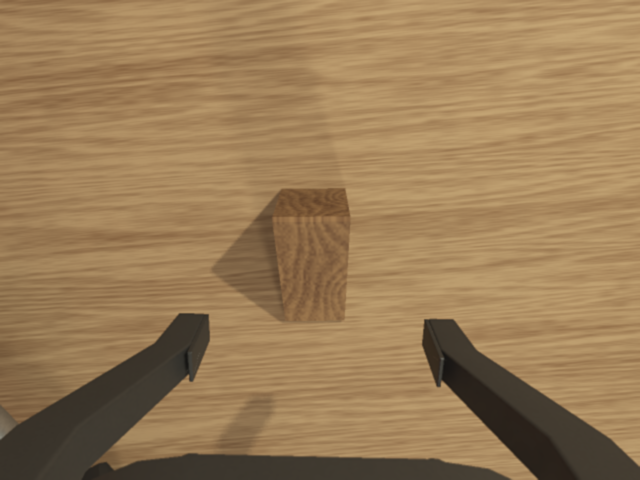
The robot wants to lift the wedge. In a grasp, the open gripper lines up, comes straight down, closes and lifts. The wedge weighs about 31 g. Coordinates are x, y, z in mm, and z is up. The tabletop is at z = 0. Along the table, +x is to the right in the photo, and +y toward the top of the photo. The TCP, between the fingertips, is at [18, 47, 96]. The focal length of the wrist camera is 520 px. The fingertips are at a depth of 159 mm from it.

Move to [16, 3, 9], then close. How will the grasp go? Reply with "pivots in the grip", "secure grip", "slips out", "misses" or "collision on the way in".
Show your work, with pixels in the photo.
Open fingertips: [248, 322] and [380, 325]
Their height above the table: 9 mm
Way in: clear.
Between the pads: nothing. They close 2 mm short of it.
Answer: misses

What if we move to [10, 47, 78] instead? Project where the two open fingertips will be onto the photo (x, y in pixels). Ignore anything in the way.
[196, 300] and [388, 305]

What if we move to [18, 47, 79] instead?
[220, 302] and [413, 306]
